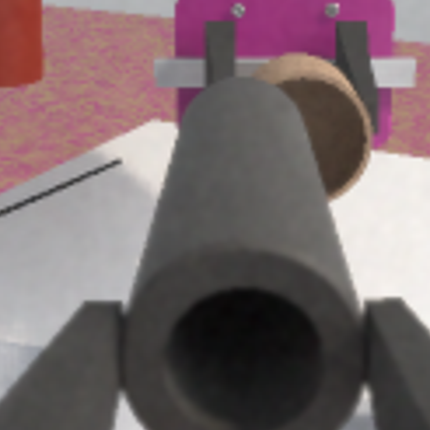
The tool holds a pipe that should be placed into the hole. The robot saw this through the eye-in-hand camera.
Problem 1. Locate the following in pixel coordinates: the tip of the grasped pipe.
(242, 139)
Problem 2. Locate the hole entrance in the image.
(303, 140)
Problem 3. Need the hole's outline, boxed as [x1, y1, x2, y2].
[240, 78, 366, 201]
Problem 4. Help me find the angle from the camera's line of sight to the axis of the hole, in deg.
12
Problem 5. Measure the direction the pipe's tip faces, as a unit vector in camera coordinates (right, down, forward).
[-0.04, -0.28, 0.96]
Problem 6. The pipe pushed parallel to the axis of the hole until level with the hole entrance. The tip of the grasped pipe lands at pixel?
(242, 138)
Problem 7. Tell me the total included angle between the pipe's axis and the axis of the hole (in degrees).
0
